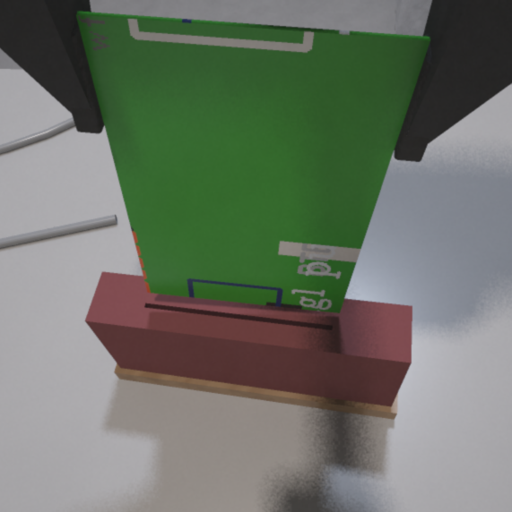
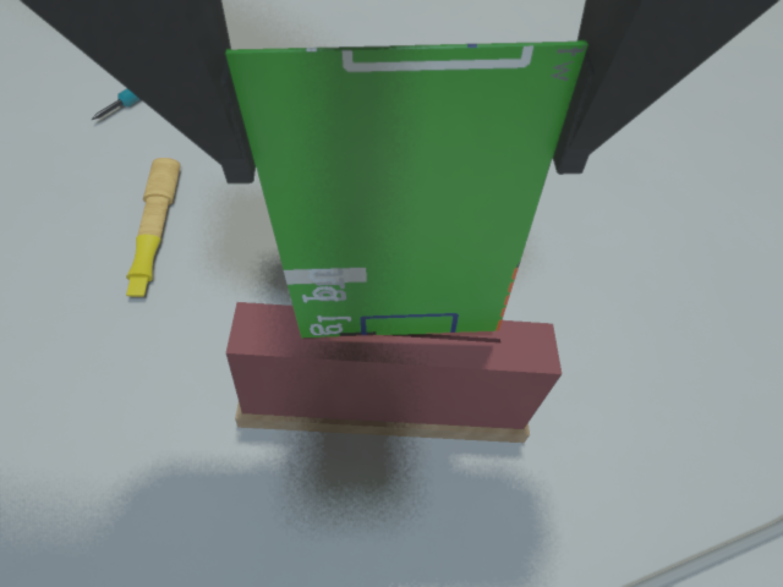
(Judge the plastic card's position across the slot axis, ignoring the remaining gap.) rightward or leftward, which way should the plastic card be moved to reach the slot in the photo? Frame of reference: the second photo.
rightward
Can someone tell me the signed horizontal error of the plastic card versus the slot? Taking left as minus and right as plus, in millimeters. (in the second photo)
-1.5 mm
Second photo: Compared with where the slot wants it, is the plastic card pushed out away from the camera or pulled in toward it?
Pulled in
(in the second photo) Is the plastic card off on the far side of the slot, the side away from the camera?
No
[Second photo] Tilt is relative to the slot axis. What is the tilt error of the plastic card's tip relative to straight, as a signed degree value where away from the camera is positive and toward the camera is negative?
+4°
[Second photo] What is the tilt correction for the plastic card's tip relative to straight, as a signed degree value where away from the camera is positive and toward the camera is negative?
-4°
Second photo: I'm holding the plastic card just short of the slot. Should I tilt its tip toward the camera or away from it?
Toward the camera.
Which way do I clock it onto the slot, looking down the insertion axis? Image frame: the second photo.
Clockwise
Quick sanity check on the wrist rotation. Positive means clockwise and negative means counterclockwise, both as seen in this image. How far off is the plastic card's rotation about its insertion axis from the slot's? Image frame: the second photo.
-3°
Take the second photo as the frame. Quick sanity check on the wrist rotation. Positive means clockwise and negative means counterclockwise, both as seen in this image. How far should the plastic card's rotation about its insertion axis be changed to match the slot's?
3°
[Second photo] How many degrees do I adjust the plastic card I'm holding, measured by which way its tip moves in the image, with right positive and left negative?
-5°
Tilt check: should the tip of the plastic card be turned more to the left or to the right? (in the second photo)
left
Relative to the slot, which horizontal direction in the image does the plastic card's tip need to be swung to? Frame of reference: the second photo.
Left
